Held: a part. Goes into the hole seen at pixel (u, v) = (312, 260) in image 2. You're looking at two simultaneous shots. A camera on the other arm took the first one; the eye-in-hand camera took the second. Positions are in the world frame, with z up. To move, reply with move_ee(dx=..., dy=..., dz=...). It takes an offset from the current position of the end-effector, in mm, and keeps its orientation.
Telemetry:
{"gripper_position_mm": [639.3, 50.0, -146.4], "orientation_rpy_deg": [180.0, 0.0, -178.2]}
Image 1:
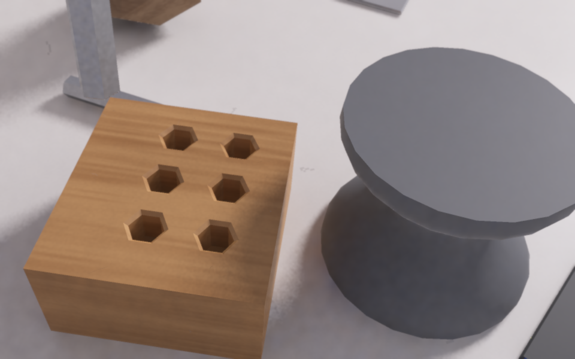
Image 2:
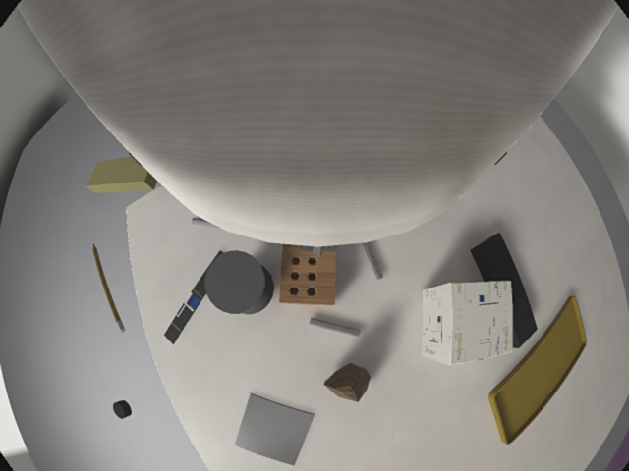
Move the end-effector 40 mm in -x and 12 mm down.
move_ee(dx=-40.0, dy=0.0, dz=-12.0)
